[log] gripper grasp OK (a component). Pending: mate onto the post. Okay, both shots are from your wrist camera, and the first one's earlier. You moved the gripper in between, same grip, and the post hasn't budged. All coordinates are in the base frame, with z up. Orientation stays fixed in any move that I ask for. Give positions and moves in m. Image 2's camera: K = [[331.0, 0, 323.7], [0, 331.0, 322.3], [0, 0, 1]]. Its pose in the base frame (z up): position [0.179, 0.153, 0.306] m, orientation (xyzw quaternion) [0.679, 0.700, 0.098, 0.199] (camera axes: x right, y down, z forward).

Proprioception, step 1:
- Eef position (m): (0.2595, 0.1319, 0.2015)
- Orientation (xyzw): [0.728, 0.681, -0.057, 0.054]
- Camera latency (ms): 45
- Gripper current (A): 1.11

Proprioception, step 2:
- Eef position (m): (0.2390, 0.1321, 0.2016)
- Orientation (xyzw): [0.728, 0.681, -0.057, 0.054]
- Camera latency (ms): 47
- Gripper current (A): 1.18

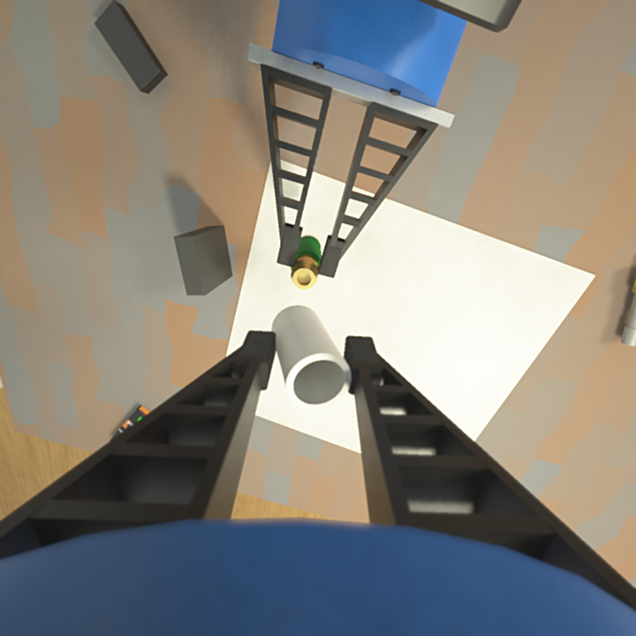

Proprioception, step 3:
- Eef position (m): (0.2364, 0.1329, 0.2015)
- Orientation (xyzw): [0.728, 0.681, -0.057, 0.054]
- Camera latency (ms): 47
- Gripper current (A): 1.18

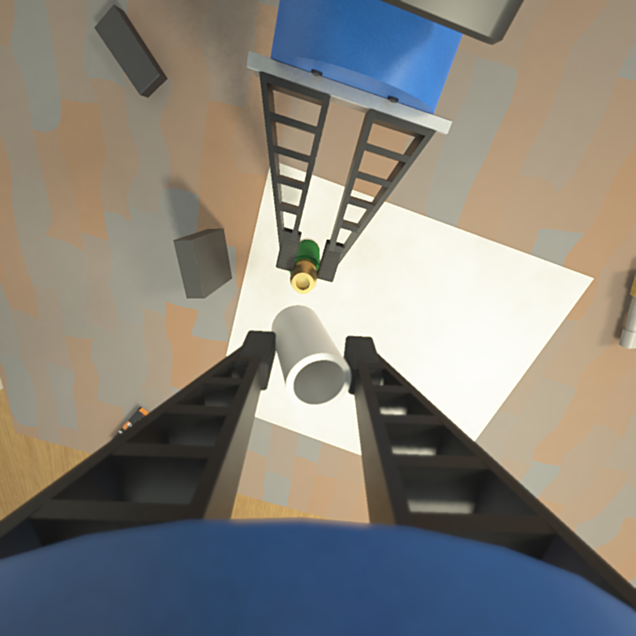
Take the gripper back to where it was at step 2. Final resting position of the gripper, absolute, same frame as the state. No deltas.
(0.2390, 0.1321, 0.2016)

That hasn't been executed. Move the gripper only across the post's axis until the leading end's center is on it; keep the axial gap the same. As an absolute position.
(0.2363, 0.1330, 0.2015)

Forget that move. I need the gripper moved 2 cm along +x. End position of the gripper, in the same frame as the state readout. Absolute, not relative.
(0.2564, 0.1329, 0.2015)
